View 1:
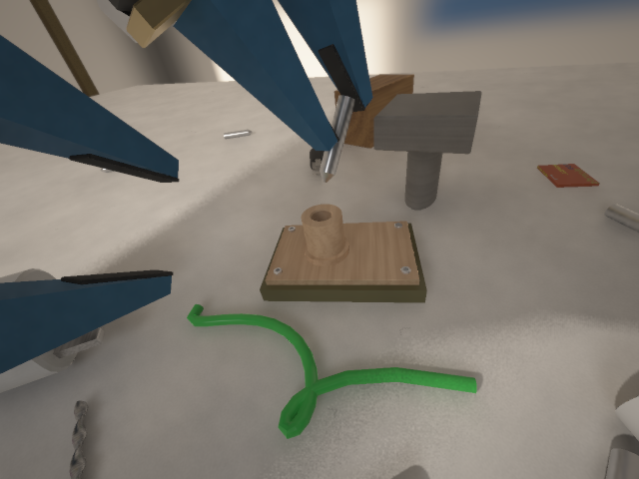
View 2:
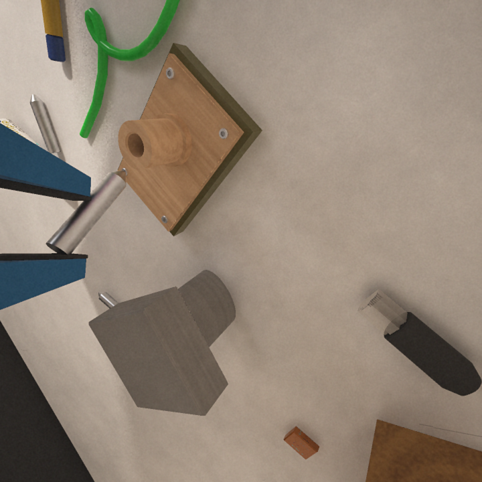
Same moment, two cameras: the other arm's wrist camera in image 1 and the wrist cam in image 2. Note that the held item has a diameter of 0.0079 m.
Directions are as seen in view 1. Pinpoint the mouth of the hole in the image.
(321, 214)

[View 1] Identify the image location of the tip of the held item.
(324, 182)

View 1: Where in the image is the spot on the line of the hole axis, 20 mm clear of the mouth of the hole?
(315, 177)

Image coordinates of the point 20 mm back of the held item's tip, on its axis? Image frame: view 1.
(336, 140)

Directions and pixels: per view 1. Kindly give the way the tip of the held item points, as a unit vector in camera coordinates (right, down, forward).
[-0.26, 0.92, 0.28]

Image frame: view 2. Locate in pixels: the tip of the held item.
(123, 172)

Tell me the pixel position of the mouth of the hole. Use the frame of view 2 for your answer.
(134, 145)

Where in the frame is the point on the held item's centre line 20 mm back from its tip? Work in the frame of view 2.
(92, 209)

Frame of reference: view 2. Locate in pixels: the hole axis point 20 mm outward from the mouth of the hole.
(91, 152)

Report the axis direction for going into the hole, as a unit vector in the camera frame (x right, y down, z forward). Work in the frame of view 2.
[0.51, -0.36, 0.78]

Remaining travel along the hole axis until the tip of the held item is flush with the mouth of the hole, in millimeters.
12 mm

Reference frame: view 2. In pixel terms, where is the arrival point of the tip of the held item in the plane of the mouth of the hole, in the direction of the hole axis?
(147, 166)

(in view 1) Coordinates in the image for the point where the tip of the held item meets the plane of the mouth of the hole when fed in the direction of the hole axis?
(327, 203)

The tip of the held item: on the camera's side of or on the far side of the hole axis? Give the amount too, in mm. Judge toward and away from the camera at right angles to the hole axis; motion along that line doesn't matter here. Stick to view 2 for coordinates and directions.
4 mm to the camera's side

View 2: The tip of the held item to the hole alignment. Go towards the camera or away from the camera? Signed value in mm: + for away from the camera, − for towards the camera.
4

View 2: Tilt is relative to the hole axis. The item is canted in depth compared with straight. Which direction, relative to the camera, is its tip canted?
Toward the camera

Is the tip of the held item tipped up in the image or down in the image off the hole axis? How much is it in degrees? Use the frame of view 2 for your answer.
30° up

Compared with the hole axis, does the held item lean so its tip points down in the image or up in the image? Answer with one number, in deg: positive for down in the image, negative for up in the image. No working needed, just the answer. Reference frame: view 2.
-30

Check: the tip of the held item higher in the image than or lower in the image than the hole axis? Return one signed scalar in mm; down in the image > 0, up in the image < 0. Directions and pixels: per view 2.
9

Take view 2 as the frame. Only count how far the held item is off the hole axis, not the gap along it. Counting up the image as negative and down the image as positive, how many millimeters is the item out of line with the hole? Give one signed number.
+9 mm

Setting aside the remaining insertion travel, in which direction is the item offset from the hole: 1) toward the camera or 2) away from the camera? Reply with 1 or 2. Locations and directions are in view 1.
2

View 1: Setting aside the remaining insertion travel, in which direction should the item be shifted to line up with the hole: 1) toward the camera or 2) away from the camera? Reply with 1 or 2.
1
